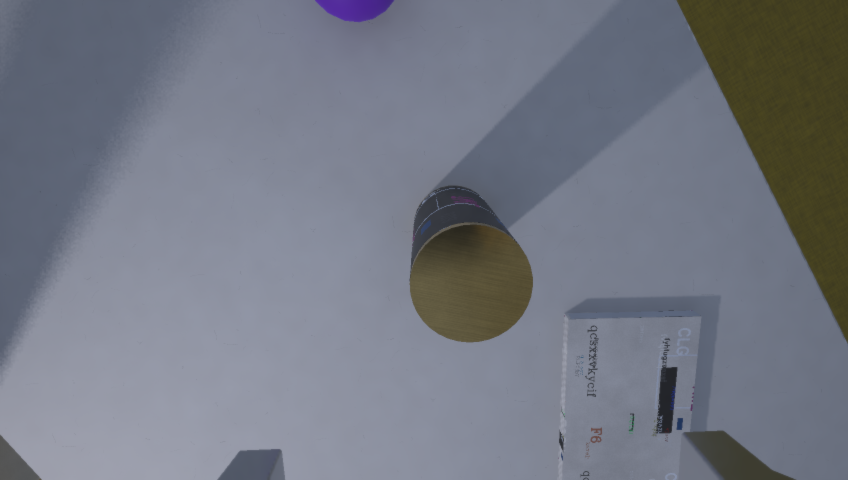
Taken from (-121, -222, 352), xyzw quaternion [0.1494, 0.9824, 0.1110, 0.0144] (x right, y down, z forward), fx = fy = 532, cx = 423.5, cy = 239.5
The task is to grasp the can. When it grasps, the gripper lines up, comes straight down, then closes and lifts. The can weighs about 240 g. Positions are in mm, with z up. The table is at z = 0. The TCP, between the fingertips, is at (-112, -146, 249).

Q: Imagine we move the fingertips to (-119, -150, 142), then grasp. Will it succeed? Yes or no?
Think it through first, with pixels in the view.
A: Open fingertips: (362, 296) and (572, 287)
Their height above the table: 142 mm
Way in: clear.
Between the pads: nothing. They close 8 mm short of it.
Answer: No
